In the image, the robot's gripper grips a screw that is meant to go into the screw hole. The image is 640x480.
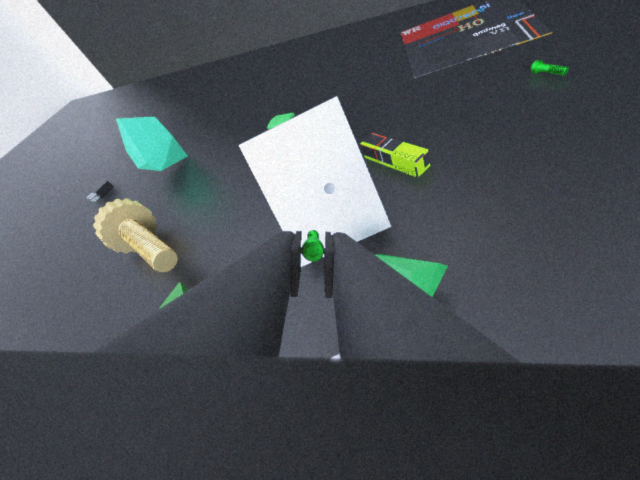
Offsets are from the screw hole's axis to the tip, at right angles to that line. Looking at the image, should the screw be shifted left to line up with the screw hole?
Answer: No
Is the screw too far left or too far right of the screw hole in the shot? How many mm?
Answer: Left, 9.6 mm
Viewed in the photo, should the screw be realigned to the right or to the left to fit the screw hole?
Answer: Right
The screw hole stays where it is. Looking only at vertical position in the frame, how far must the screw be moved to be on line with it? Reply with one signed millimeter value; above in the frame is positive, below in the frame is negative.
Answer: +15.8 mm
